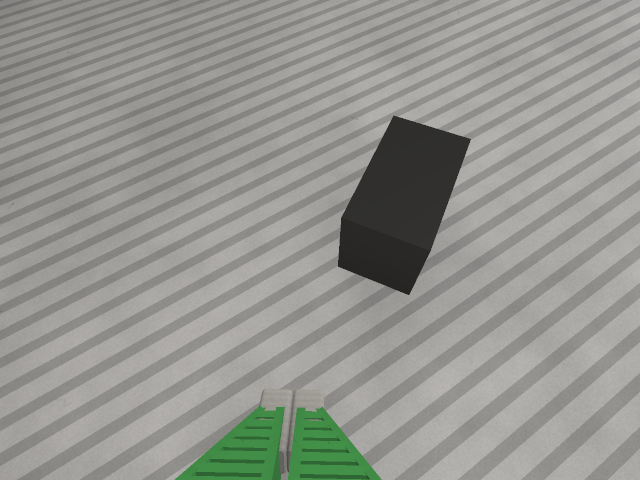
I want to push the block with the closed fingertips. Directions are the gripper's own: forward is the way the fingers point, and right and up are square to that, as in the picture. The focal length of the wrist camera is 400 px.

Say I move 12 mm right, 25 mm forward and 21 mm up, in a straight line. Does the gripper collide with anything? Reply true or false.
false

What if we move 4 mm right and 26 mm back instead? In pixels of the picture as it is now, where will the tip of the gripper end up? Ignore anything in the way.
[300, 469]

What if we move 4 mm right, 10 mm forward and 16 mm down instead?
[306, 414]

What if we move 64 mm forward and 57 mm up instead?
[303, 184]

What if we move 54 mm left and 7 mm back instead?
[117, 414]
